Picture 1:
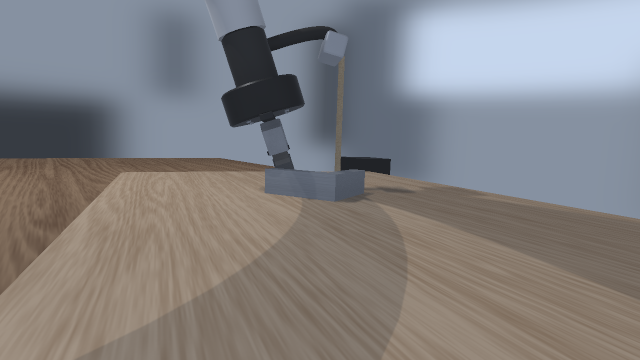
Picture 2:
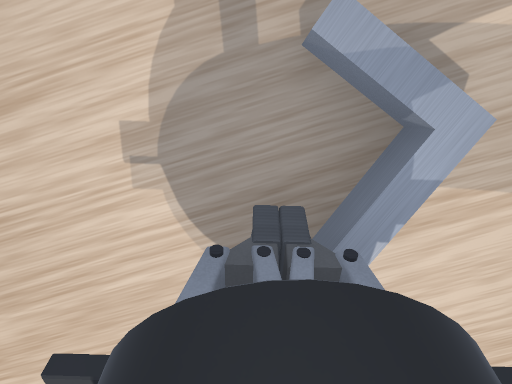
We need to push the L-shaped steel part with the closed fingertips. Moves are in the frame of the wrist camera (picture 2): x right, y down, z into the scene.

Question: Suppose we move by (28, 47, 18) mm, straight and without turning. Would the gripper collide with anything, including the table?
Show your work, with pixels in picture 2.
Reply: Path of the gripper's tip: (277, 224) to (334, 321)
Height above the table: 17 mm to 11 mm
After 10 mm, a finger hits the L-shaped steel part at (320, 265).
Answer: Yes

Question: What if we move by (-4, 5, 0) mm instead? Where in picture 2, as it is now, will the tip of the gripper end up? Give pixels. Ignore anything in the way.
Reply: (266, 236)

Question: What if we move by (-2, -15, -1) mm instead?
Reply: (271, 188)
